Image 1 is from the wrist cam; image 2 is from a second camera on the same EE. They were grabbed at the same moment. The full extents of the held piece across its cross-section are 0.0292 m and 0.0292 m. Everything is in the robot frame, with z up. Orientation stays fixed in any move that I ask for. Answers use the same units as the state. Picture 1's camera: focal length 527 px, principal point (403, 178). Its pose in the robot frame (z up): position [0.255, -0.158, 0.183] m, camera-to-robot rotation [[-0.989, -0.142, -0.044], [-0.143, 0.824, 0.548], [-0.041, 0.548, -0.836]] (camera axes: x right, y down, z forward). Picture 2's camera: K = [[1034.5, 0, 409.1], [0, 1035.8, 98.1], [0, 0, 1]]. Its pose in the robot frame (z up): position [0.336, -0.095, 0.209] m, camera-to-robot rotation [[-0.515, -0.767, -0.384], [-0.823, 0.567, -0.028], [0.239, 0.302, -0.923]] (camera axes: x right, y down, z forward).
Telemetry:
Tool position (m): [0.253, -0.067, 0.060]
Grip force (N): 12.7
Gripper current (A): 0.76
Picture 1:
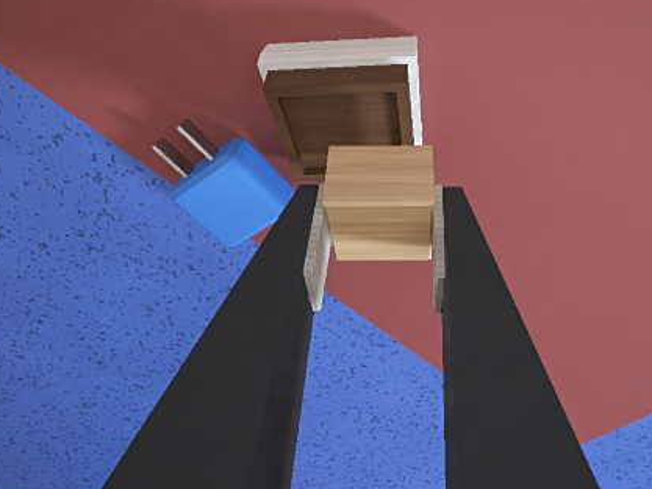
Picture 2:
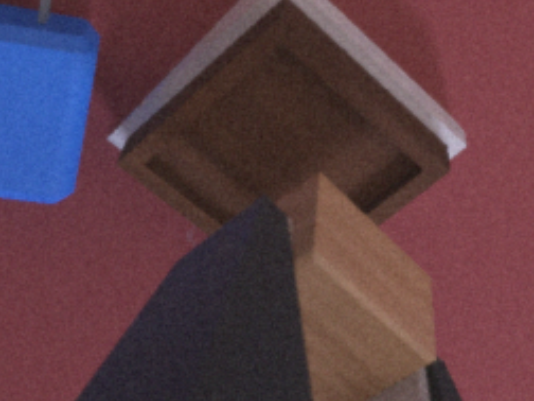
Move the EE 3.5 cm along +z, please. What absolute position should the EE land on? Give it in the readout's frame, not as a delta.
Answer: [0.253, -0.067, 0.095]
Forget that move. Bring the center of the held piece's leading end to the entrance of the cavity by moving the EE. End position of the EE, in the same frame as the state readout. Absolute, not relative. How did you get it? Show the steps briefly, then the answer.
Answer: Now at [0.253, -0.067, 0.060]
Move by [0.013, -0.005, -0.012]
x: 0.253 + 0.013 = 0.266
y: -0.067 - 0.005 = -0.072
z: 0.060 - 0.012 = 0.048
=> [0.266, -0.072, 0.048]
